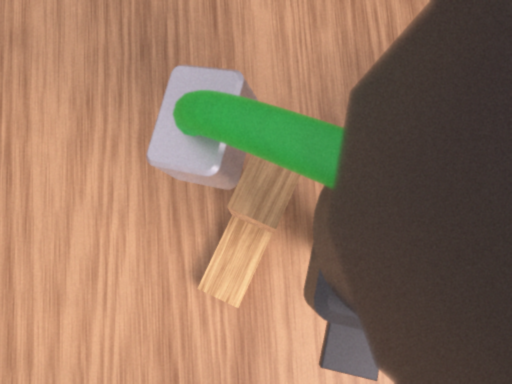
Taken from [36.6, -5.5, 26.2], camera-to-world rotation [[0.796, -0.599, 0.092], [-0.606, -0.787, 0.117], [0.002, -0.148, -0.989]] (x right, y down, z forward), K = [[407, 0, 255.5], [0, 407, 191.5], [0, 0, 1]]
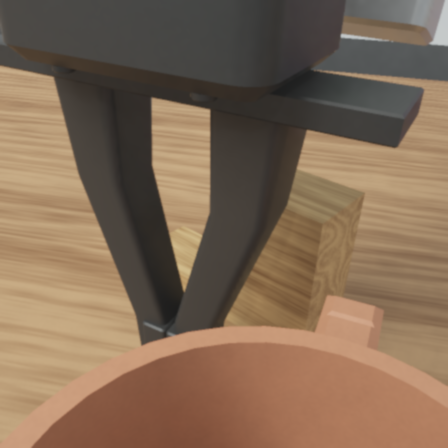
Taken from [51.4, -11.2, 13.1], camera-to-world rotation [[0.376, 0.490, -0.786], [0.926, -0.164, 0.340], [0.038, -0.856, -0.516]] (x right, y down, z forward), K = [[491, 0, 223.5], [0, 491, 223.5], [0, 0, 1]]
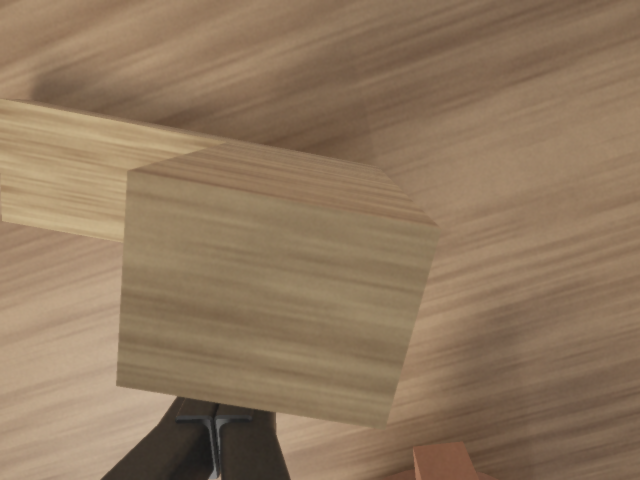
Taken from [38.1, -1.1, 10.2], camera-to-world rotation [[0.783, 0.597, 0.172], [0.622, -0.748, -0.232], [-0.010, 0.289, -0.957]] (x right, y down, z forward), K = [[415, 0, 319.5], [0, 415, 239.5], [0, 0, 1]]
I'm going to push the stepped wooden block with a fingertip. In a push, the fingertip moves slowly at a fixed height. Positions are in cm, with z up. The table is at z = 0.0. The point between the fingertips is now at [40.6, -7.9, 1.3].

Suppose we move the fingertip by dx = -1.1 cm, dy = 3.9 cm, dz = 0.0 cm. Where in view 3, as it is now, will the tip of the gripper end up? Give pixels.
[292, 255]

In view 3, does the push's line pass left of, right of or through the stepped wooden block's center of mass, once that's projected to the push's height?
Right of it

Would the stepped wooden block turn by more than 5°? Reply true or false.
true
